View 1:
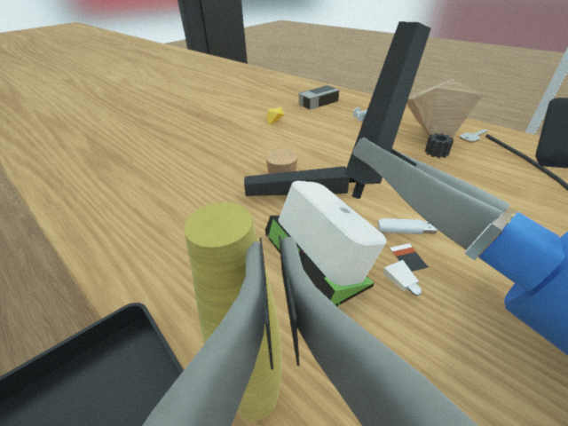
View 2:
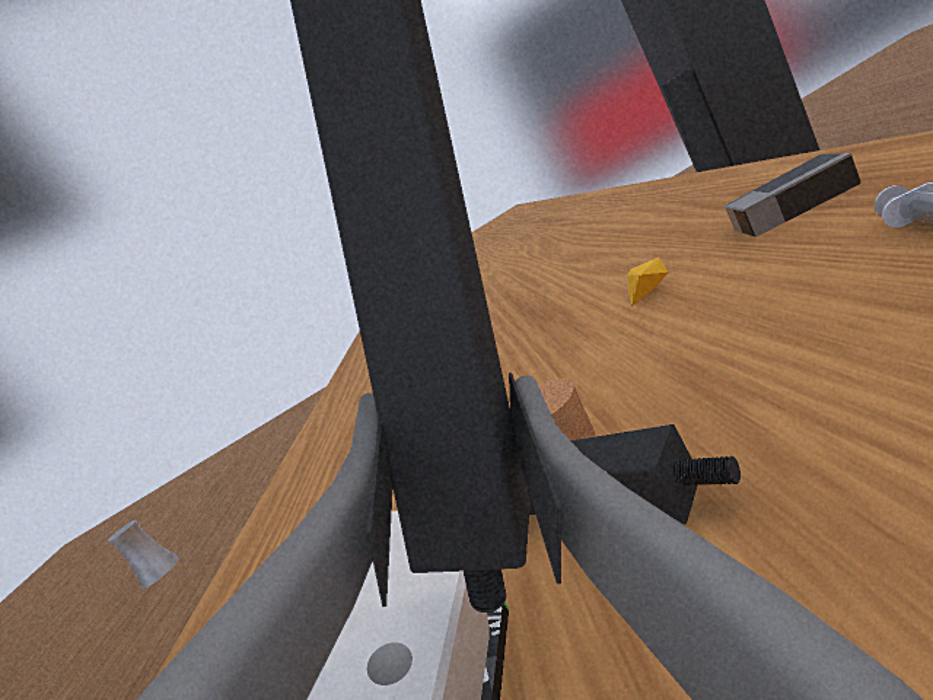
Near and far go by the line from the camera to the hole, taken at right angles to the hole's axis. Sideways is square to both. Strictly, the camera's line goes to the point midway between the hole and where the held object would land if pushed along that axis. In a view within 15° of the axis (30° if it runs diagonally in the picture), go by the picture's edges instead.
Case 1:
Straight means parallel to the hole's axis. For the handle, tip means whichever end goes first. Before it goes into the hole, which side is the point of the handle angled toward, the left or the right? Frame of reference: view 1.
It's angled toward the right.

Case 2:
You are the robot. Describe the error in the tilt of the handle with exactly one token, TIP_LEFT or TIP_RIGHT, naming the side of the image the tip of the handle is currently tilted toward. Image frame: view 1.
TIP_RIGHT

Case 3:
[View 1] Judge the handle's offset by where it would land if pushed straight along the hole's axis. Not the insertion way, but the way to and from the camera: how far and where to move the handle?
22.1 mm closer to the camera

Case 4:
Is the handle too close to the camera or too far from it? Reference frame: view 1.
Too far

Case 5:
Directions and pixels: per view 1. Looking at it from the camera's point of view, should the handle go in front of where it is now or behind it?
front

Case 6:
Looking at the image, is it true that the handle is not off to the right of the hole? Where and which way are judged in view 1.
No
